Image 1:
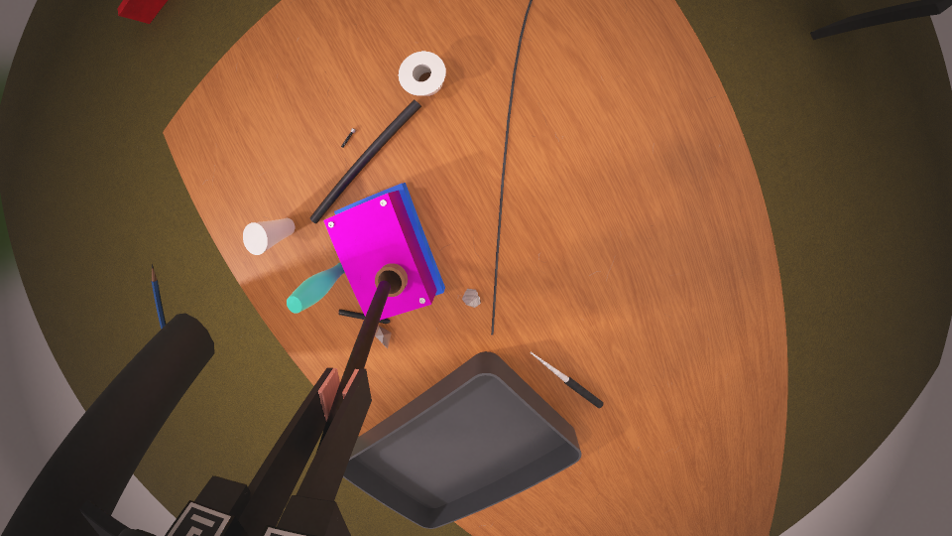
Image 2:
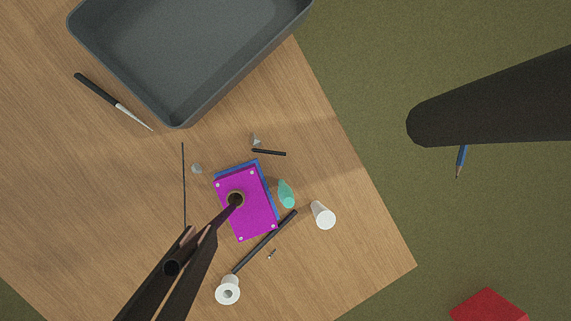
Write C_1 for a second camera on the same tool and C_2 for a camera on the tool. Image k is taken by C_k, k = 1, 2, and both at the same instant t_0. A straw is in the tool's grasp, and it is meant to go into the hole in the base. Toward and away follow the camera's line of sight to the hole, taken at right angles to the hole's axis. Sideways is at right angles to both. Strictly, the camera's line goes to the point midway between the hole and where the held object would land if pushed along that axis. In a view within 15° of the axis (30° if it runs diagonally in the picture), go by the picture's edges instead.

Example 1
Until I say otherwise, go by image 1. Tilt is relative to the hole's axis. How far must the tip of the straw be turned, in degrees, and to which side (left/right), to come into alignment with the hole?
4 degrees, right
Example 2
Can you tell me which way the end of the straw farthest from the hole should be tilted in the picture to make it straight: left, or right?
Left
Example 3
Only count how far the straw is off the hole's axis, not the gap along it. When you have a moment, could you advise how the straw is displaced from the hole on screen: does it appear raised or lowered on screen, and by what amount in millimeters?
Raised, 2.8 mm
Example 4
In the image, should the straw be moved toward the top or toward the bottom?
Bottom
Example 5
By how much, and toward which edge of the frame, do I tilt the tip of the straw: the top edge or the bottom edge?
9° toward the bottom edge
